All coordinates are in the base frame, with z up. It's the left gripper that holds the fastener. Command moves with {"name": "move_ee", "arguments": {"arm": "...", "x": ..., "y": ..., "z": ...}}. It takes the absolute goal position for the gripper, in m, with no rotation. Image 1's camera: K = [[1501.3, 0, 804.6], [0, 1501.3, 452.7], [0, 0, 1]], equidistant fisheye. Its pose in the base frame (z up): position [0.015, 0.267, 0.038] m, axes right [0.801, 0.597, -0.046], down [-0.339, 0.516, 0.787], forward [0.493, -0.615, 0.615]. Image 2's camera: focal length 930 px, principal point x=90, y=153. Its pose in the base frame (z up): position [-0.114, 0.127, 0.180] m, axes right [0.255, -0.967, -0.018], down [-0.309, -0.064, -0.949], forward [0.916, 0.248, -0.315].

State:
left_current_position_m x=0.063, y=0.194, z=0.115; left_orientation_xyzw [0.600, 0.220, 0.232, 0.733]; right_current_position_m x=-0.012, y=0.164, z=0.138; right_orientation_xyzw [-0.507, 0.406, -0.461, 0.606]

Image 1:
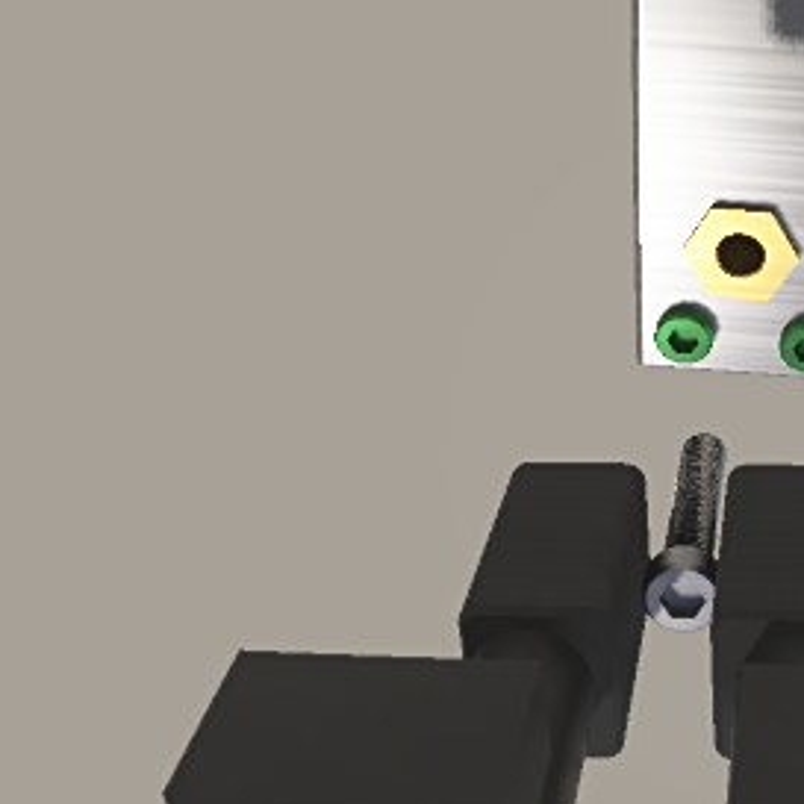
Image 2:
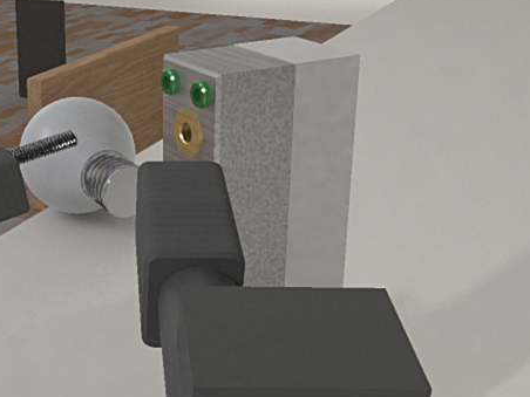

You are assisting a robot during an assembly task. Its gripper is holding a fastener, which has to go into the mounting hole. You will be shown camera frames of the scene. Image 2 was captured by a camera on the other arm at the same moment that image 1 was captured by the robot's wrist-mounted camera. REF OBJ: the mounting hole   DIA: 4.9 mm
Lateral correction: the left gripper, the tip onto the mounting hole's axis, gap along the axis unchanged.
{"name": "move_ee", "arguments": {"arm": "left", "x": 0.063, "y": 0.194, "z": 0.112}}
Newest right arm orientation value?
[-0.507, 0.406, -0.461, 0.606]
